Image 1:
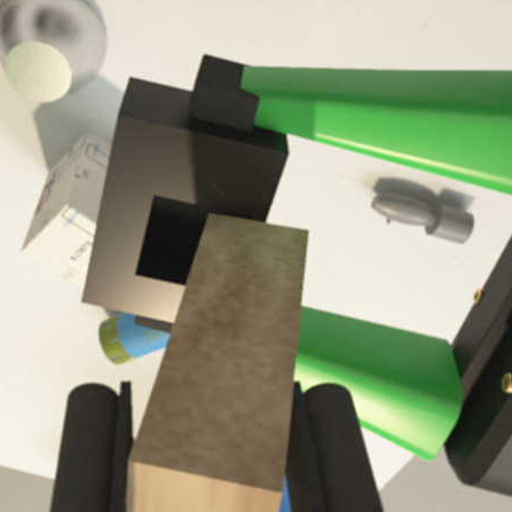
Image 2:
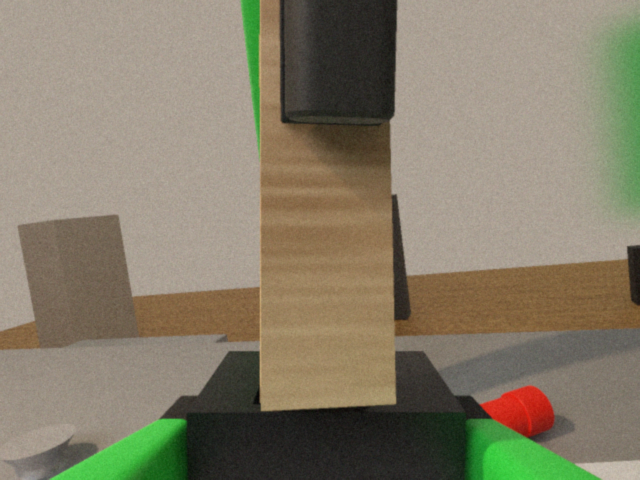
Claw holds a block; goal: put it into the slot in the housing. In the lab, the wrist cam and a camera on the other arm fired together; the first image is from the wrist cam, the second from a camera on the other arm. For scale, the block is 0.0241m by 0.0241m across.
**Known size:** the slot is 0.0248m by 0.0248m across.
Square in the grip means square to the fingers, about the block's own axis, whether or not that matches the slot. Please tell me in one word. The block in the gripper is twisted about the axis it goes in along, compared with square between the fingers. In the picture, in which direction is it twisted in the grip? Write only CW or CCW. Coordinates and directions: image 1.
CW
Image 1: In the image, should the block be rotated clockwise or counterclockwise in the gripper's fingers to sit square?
counterclockwise
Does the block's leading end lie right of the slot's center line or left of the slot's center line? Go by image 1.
Right
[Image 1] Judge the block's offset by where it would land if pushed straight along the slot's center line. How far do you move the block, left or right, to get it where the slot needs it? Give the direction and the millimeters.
15.2 mm left
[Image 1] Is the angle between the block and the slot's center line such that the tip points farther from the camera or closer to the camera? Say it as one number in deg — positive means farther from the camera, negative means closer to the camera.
1
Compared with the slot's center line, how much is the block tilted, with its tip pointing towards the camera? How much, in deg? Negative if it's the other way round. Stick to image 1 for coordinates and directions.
-1
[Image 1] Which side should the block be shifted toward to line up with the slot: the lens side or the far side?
the lens side
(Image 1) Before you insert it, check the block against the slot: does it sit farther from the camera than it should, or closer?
Farther
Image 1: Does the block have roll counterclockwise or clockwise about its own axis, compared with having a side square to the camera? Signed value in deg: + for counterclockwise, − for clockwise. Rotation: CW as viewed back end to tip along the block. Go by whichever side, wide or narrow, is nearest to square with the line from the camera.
3
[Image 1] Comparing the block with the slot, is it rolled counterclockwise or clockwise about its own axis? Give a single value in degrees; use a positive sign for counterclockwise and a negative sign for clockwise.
8
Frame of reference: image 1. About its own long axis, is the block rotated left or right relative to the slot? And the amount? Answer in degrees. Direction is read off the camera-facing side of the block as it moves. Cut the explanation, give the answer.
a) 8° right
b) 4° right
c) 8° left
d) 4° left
c
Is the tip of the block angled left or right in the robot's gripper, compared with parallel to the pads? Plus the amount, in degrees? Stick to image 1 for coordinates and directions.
12° right
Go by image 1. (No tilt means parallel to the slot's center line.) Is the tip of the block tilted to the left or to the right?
The tip is tilted to the right.
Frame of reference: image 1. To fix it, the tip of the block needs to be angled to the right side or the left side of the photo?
It needs to be angled to the left side.
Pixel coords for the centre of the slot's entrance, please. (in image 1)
(191, 246)
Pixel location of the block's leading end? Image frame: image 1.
(252, 262)
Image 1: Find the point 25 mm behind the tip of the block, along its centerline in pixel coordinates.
(239, 324)
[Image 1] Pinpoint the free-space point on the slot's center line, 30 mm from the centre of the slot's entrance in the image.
(185, 322)
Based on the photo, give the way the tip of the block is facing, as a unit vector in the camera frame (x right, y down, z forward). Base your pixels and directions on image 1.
[0.20, -0.51, 0.83]
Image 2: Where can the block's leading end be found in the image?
(320, 391)
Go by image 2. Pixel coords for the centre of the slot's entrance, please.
(313, 382)
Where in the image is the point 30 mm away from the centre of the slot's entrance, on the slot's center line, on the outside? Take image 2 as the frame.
(313, 255)
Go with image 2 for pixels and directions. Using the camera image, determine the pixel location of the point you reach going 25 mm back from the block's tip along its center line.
(319, 266)
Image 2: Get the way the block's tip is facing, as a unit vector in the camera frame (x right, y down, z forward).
[0.01, 1.00, -0.07]
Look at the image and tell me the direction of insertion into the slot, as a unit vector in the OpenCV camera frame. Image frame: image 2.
[0.00, 1.00, 0.07]
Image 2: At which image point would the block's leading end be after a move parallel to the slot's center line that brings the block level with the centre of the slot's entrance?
(320, 410)
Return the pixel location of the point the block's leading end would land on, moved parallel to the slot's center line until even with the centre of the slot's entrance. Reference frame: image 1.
(252, 253)
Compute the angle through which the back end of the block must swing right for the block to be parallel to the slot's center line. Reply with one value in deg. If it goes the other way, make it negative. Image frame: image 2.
0
